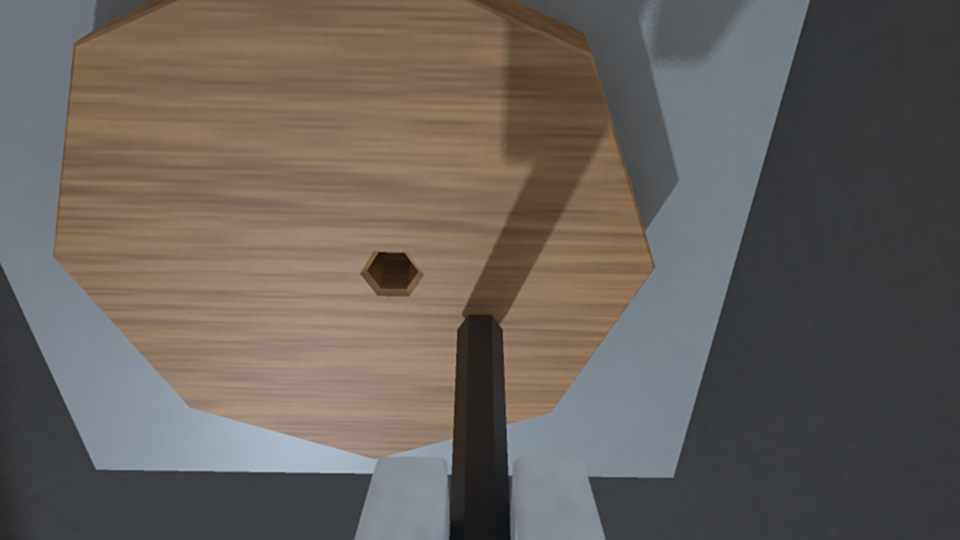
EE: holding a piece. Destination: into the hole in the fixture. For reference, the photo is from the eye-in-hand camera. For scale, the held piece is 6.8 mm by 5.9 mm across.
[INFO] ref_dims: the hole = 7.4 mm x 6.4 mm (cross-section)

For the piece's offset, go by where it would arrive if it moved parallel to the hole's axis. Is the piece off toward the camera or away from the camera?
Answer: away from the camera

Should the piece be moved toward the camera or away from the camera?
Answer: toward the camera

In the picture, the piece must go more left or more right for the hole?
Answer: More left
